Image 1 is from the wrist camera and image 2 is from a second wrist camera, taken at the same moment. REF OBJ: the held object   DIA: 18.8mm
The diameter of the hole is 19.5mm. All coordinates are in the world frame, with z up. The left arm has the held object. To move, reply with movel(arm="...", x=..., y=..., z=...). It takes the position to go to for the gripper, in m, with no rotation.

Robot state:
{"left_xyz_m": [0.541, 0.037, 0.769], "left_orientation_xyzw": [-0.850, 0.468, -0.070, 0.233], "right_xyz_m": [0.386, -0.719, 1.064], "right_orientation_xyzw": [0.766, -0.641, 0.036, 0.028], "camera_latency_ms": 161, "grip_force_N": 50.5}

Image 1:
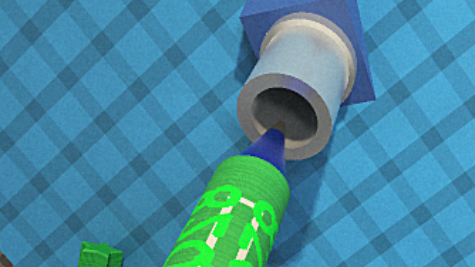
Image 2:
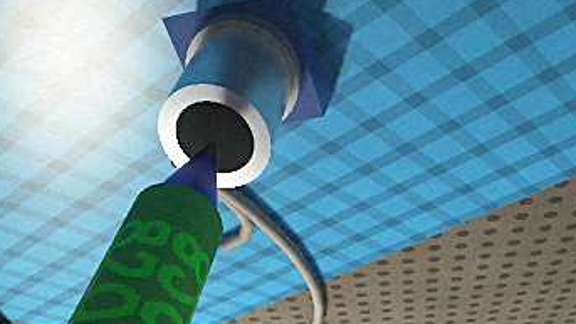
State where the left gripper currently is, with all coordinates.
[0.541, 0.037, 0.769]
